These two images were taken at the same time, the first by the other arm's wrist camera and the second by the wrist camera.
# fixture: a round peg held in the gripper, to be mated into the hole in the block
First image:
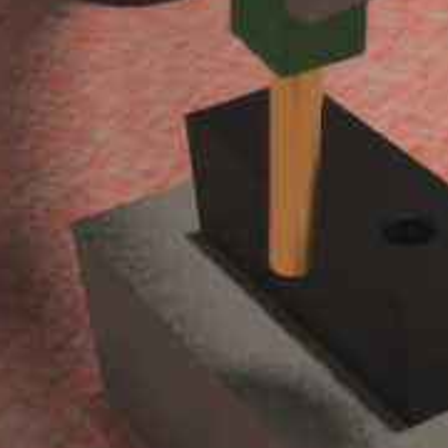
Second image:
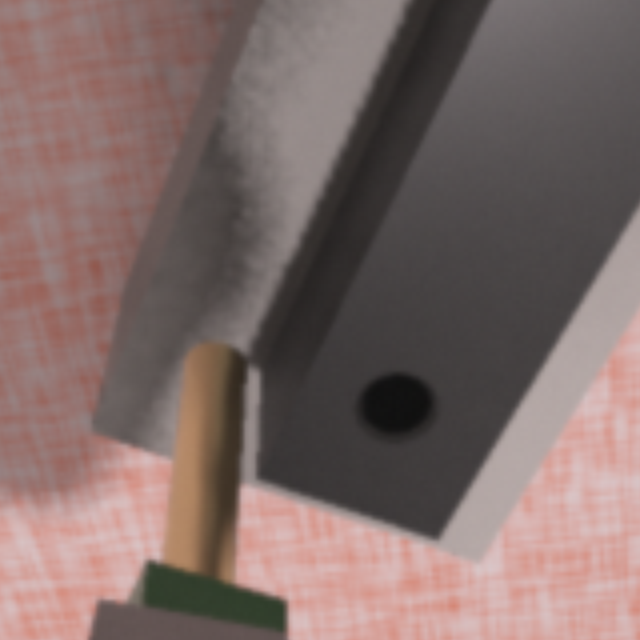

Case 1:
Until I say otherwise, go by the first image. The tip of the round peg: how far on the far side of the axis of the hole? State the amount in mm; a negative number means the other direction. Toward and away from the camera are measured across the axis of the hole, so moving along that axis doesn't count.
-12
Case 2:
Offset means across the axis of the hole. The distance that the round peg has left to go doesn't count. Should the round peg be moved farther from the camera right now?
Yes
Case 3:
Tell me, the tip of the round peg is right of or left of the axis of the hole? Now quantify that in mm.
19 mm left
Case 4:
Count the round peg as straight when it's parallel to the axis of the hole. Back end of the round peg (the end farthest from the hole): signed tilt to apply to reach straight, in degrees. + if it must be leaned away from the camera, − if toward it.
4.8°
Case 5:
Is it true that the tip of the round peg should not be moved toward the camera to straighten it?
No
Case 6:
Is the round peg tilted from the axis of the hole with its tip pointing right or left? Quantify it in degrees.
5.4° left
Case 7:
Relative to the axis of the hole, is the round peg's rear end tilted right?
yes
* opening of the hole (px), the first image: (408, 228)
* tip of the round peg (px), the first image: (292, 266)
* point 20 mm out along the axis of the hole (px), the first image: (404, 121)
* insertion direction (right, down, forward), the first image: [0.01, 0.79, 0.61]
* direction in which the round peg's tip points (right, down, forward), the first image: [-0.09, 0.74, 0.67]
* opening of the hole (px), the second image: (396, 408)
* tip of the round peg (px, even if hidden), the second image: (216, 362)
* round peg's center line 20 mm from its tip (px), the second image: (206, 479)
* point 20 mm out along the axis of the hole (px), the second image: (408, 507)
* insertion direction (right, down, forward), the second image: [0.00, -0.54, 0.84]
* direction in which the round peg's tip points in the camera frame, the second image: [0.01, -0.64, 0.77]
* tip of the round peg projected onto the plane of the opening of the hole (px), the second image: (217, 351)
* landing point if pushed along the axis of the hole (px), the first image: (293, 278)
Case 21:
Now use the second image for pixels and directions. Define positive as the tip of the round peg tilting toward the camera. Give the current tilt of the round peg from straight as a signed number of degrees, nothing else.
7.2
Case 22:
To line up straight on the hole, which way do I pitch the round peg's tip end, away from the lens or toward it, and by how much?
Away from the lens, 7.2°
